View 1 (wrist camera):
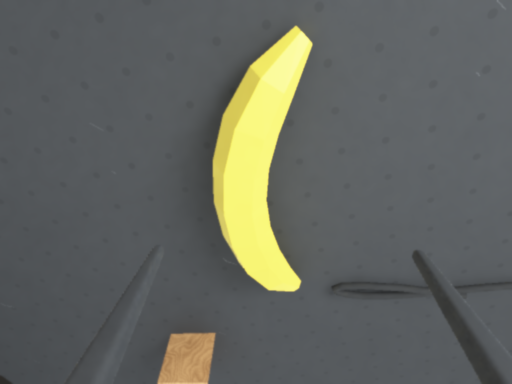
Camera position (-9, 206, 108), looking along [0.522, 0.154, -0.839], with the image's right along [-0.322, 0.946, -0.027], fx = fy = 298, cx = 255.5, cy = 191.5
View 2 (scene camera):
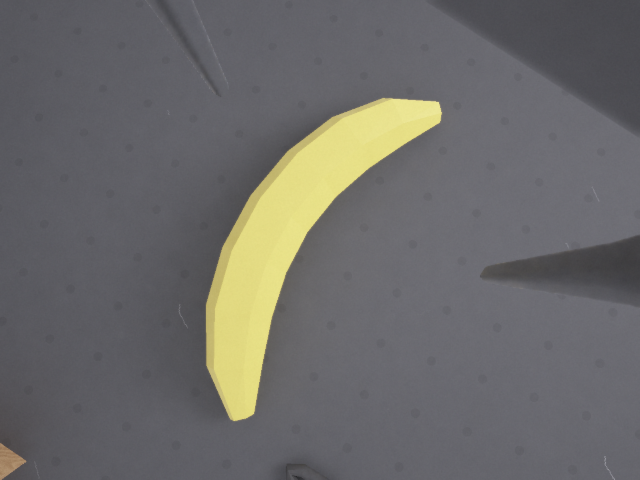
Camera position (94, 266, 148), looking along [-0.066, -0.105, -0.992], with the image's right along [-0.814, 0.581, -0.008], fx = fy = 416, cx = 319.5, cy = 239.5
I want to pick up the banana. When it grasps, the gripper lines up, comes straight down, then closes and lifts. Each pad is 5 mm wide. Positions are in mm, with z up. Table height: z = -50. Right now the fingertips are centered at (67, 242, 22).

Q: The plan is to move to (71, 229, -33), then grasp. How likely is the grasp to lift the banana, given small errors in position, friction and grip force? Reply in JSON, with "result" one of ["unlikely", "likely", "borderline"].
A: {"result": "borderline"}
